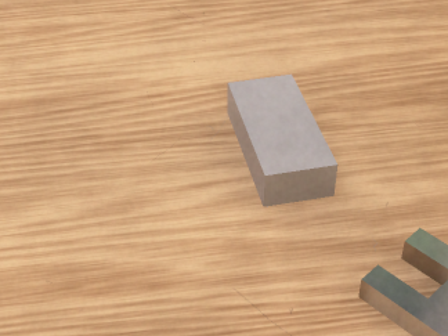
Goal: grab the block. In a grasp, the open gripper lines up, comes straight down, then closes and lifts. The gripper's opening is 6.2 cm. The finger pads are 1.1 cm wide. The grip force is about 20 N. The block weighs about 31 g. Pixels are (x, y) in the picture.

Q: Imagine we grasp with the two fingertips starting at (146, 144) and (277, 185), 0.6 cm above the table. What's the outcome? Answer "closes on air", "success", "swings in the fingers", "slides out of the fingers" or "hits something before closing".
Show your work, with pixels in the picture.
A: Way in: a finger hits the block at (283, 157).
Answer: hits something before closing
